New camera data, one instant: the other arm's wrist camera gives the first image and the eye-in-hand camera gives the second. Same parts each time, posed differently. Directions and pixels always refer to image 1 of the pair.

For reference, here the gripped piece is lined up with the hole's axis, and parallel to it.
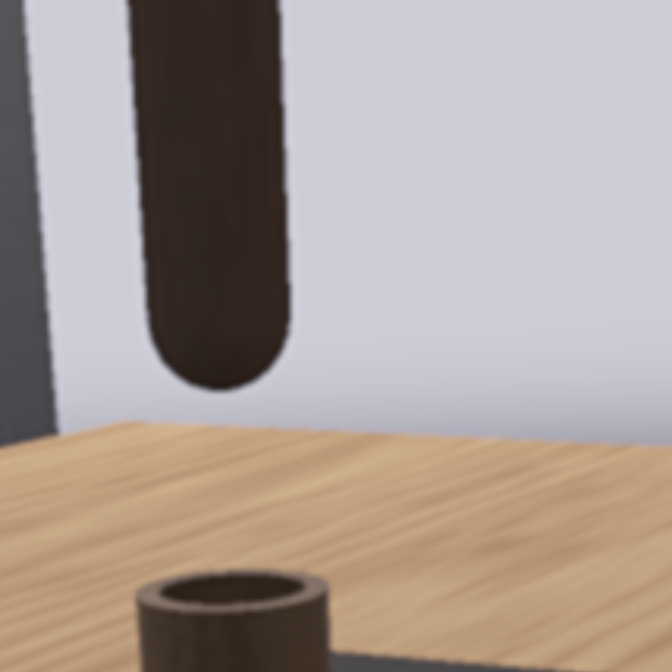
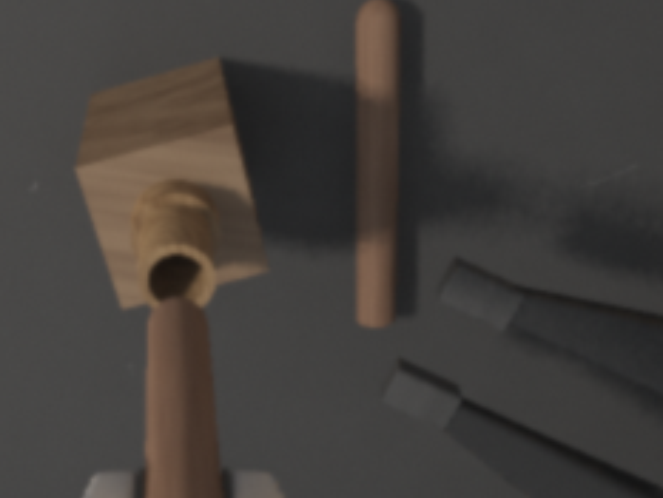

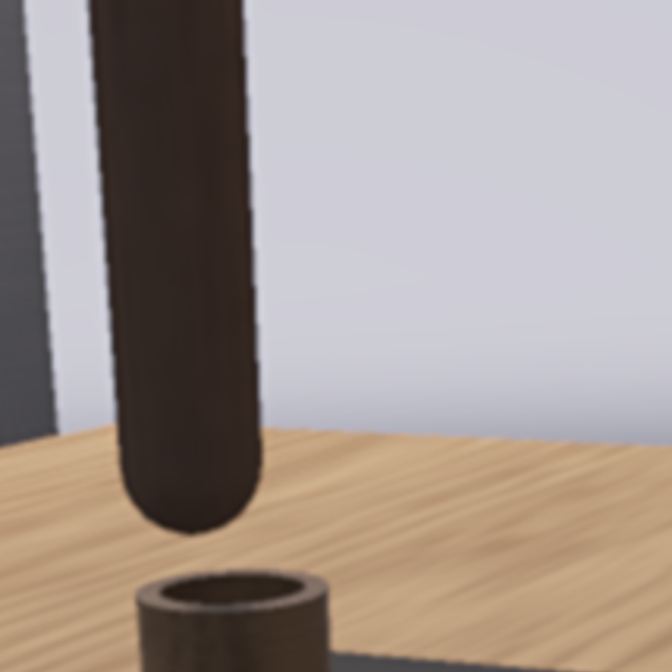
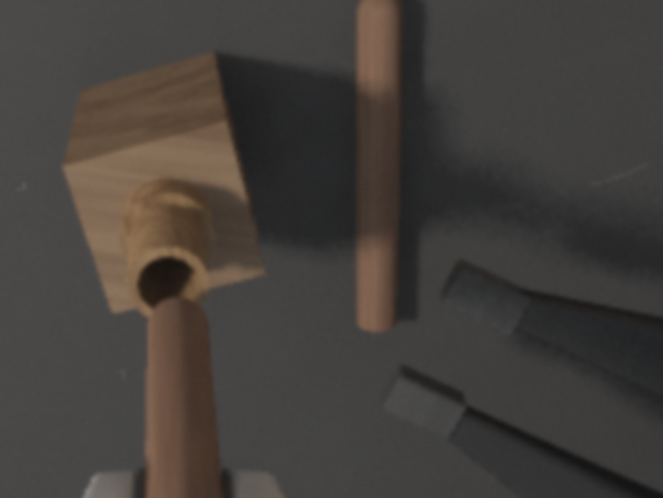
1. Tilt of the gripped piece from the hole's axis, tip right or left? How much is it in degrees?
0.0 degrees
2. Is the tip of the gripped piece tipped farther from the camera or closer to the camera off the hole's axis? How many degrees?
0.0 degrees
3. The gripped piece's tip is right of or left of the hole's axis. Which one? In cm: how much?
0.3 cm left
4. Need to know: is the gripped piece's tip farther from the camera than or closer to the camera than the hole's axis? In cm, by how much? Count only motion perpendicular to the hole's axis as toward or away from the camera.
0.3 cm closer
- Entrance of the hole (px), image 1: (232, 588)
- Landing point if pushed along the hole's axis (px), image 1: (198, 599)
